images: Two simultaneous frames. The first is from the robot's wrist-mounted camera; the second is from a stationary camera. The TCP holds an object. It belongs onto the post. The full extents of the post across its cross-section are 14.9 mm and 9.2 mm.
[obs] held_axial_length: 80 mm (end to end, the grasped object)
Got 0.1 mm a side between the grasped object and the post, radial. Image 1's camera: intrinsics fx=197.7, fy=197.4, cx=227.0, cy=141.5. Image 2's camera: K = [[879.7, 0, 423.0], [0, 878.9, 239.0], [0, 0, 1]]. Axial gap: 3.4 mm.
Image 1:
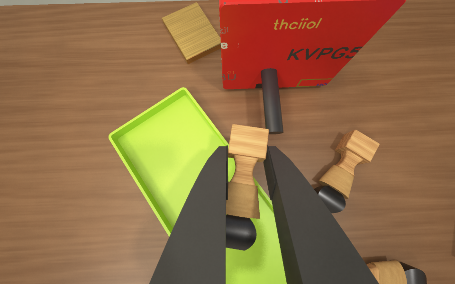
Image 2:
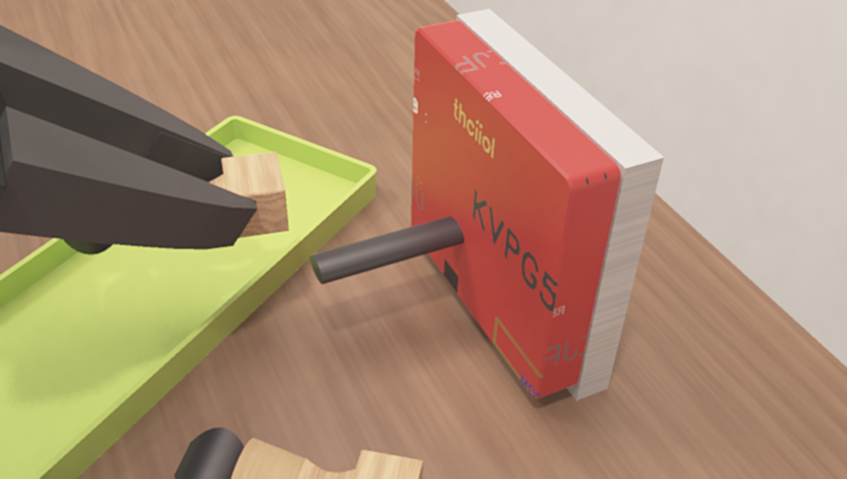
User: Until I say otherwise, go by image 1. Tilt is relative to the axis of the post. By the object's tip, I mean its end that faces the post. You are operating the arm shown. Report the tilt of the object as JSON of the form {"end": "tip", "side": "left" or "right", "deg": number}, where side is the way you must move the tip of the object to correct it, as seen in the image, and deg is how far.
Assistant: {"end": "tip", "side": "left", "deg": 11}
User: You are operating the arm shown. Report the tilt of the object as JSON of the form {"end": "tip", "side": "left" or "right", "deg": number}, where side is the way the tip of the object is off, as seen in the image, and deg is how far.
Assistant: {"end": "tip", "side": "right", "deg": 11}
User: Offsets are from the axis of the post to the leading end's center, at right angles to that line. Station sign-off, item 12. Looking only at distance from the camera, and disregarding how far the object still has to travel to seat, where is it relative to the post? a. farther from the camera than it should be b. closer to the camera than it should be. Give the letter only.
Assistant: b
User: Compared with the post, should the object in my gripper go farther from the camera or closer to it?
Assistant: It should go farther from the camera.
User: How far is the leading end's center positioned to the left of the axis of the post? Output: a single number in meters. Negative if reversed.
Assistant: 0.0199
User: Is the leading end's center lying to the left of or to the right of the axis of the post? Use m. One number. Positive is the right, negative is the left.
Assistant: -0.0199
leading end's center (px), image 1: (249, 130)
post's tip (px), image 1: (274, 133)
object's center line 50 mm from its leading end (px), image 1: (240, 199)
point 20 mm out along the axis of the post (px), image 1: (277, 156)
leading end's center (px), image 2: (282, 191)
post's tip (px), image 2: (316, 269)
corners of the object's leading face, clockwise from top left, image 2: (276, 150), (285, 189), (289, 232), (280, 192)
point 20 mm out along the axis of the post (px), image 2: (265, 284)
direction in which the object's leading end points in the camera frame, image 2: [0.97, -0.15, 0.21]
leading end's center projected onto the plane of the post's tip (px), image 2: (291, 189)
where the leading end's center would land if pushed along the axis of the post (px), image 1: (248, 126)
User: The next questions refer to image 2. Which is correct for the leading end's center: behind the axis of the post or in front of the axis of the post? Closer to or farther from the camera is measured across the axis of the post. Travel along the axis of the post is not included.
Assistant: behind
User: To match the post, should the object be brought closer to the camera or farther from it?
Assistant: Closer
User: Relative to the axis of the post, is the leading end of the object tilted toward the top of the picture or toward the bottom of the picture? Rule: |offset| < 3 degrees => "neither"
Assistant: down
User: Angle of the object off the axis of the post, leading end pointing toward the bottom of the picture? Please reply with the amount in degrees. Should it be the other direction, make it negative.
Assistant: 7
